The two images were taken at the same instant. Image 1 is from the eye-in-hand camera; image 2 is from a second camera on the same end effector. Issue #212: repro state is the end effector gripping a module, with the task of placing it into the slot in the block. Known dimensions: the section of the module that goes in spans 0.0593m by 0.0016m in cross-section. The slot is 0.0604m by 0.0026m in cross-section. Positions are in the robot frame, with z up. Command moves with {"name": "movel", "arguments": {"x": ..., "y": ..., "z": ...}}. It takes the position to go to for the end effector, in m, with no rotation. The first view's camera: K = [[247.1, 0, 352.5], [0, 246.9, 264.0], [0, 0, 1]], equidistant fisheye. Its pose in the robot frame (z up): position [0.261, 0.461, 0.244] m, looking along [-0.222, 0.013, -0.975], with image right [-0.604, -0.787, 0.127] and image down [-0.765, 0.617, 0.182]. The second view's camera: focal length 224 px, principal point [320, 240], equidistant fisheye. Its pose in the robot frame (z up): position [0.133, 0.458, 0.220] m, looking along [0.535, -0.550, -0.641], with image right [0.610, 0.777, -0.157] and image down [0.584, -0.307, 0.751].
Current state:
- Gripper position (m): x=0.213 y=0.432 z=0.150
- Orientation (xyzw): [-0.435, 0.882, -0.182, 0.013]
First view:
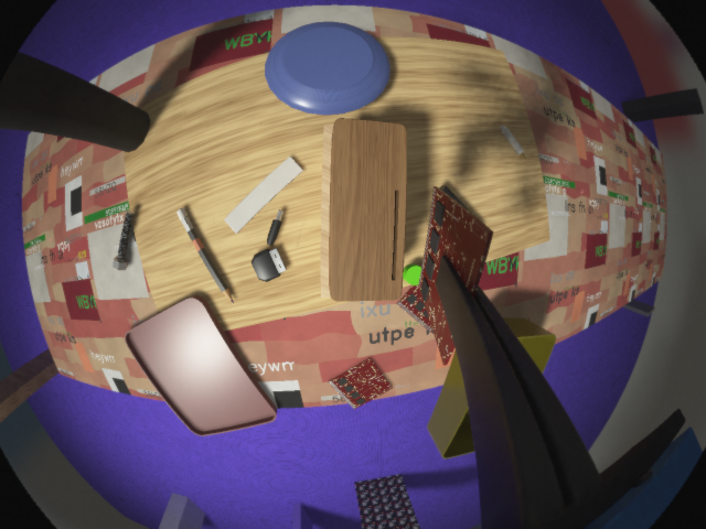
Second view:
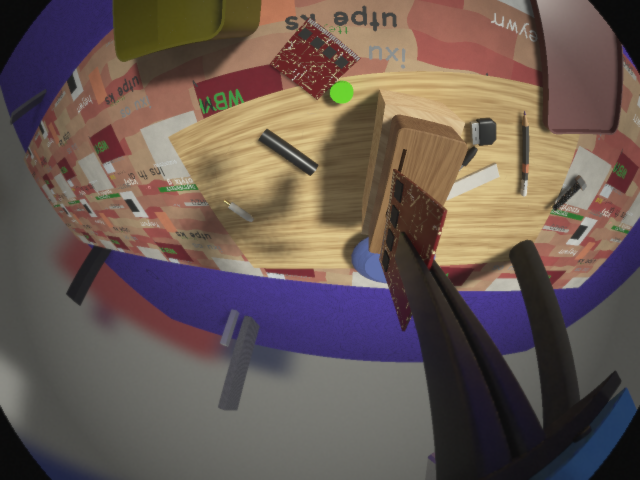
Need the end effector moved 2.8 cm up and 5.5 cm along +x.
{"name": "movel", "arguments": {"x": 0.268, "y": 0.432, "z": 0.178}}
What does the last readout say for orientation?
[-0.435, 0.882, -0.182, 0.013]
